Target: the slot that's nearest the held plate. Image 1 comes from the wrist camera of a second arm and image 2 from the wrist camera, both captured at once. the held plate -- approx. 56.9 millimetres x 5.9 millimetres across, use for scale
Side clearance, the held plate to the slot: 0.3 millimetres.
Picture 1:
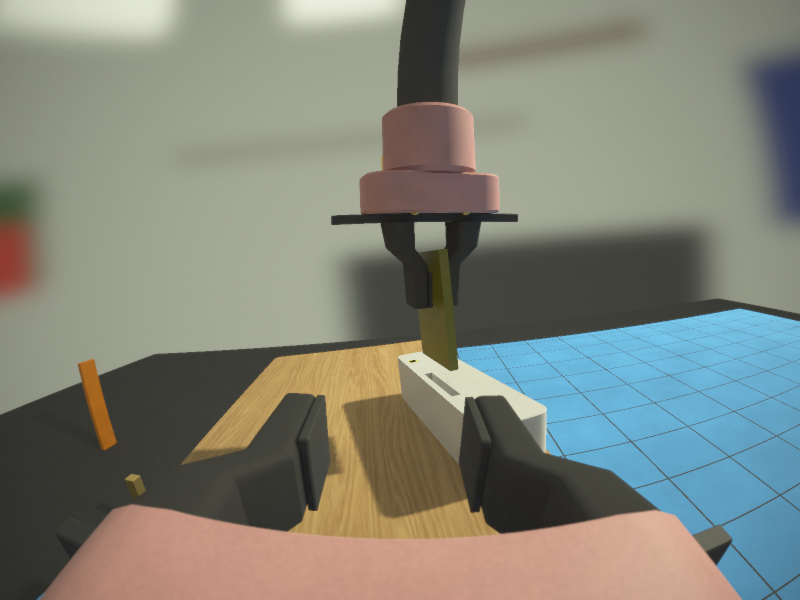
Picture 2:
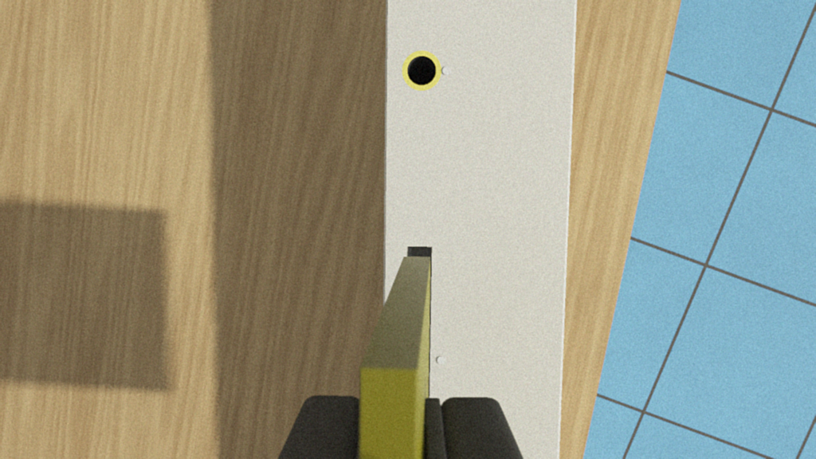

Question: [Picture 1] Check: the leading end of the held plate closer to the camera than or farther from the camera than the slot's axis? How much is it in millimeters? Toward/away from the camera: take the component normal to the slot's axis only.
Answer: 0.2 mm farther
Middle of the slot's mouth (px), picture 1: (440, 383)
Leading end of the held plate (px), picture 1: (438, 360)
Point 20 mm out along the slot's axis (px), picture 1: (438, 356)
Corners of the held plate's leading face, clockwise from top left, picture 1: (422, 353), (429, 352), (458, 369), (450, 371)
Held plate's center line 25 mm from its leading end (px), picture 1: (435, 326)
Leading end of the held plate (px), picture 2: (415, 381)
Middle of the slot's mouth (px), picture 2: (417, 359)
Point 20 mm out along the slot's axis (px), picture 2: (414, 386)
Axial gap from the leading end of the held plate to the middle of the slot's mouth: 17.1 mm
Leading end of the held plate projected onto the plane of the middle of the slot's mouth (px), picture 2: (418, 358)
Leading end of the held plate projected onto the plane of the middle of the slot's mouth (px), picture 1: (440, 383)
